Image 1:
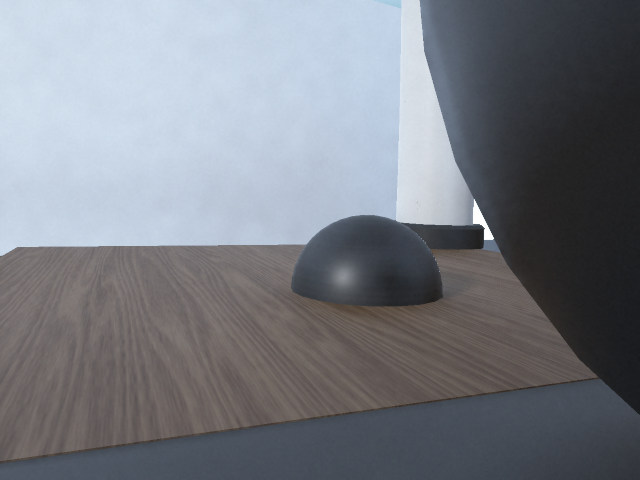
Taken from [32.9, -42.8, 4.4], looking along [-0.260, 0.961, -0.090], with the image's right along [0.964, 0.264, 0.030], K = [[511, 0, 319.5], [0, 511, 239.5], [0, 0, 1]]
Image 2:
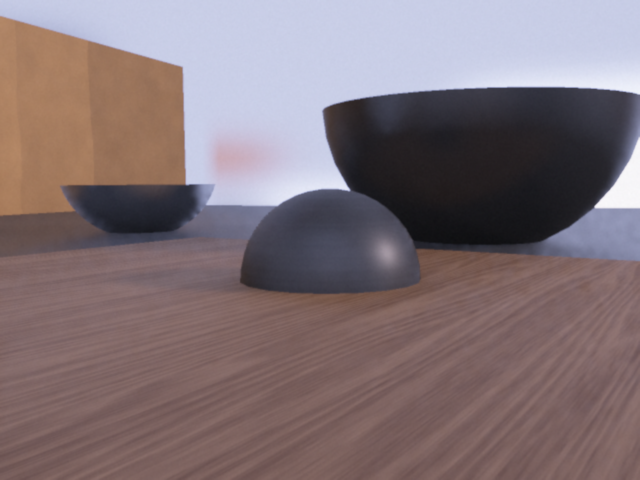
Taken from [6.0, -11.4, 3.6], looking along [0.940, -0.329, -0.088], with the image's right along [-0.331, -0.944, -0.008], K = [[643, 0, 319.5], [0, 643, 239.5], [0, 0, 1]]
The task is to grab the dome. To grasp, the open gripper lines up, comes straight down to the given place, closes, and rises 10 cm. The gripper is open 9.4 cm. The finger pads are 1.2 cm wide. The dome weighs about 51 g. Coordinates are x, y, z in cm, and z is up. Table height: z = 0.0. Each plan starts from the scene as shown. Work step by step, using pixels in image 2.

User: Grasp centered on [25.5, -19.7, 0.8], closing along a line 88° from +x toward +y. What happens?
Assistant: Open fingertips: [221, 277] and [487, 263]
Their height above the table: 0.8 cm
Way in: clear.
The fingers overlap it by 1.0 cm from their tips.
They only catch its edge, so the first finger pushes it aside.
Answer: A finger catches its edge, and pushes it aside.

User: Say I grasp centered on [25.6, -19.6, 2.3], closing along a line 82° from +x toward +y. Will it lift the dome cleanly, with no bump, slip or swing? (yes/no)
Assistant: Open fingertips: [214, 228] and [490, 222]
Their height above the table: 2.3 cm
Way in: clear.
Between the pads: nothing. They close 0.2 cm to the side of it.
Answer: no
